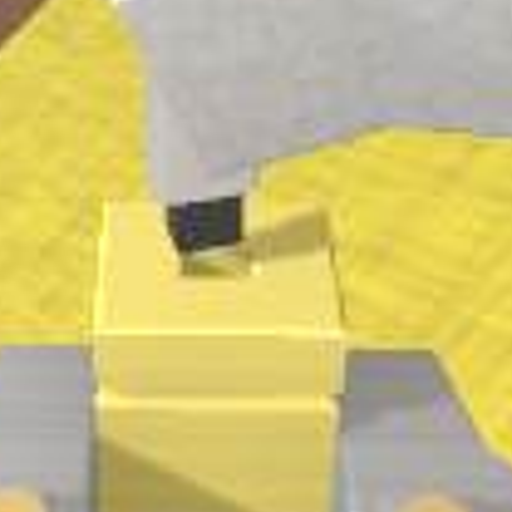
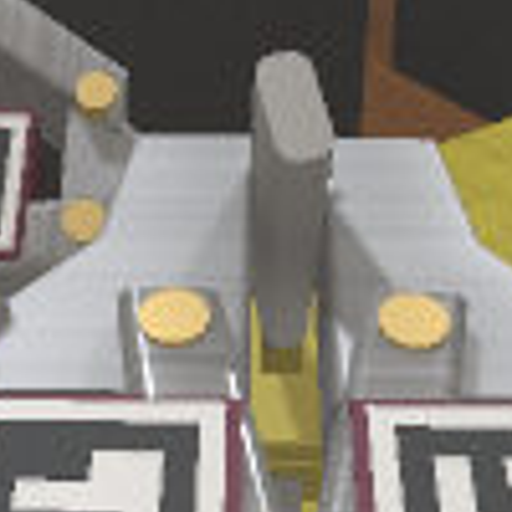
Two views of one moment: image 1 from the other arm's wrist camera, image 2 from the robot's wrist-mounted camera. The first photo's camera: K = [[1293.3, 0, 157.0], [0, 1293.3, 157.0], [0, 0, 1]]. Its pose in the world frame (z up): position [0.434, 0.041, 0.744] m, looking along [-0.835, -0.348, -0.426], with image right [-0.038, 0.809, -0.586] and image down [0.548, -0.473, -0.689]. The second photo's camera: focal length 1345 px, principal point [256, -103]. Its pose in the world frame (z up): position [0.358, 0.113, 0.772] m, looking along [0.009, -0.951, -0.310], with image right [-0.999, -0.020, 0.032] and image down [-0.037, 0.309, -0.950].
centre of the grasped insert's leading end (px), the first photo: [204, 237]
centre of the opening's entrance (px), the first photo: [217, 260]
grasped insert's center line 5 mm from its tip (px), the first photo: [204, 183]
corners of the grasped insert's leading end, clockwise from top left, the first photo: [169, 231], [228, 222], [239, 244], [179, 254]
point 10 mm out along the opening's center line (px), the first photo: [221, 152]
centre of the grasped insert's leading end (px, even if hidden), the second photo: [276, 320]
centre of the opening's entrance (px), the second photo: [280, 341]
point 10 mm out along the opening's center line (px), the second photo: [283, 305]
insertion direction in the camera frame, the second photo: [-0.01, 0.59, 0.81]
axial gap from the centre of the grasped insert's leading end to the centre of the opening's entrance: 3 mm
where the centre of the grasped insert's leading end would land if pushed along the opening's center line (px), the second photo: [275, 329]
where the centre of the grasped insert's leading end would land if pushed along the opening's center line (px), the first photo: [203, 264]
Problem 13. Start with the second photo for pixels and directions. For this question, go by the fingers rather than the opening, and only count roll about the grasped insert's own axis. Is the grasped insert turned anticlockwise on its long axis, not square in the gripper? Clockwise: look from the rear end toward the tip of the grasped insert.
yes
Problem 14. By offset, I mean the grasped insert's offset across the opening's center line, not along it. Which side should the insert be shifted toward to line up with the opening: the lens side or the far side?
the lens side
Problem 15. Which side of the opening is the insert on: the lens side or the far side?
the far side
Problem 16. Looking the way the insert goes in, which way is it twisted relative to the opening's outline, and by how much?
Counterclockwise, 15°
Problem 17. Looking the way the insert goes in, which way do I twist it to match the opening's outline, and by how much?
Clockwise, 15°
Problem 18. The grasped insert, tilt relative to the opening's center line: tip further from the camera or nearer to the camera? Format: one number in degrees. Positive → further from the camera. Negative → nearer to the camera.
-1
